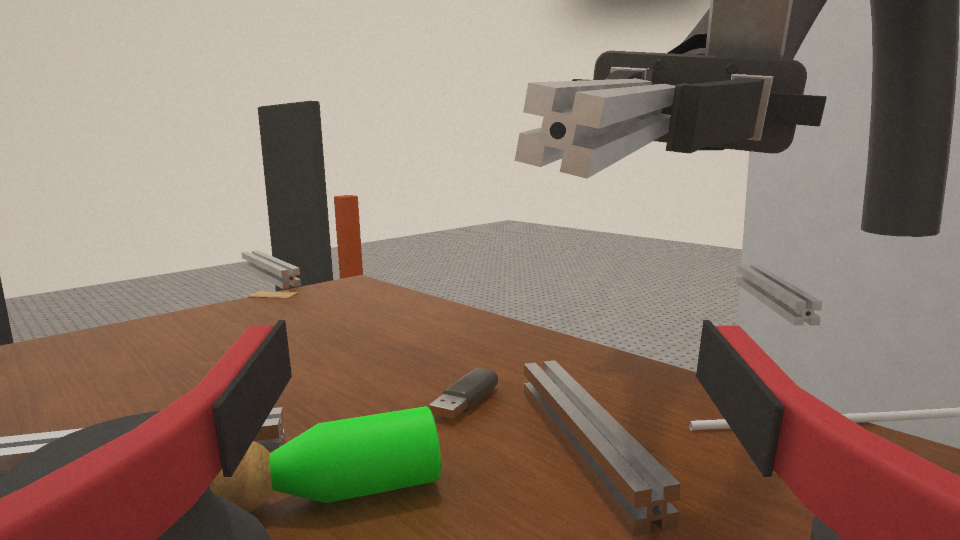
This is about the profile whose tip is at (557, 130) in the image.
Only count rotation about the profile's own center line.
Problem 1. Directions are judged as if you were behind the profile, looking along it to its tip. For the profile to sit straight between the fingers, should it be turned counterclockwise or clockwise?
Clockwise
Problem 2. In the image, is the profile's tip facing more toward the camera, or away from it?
Toward
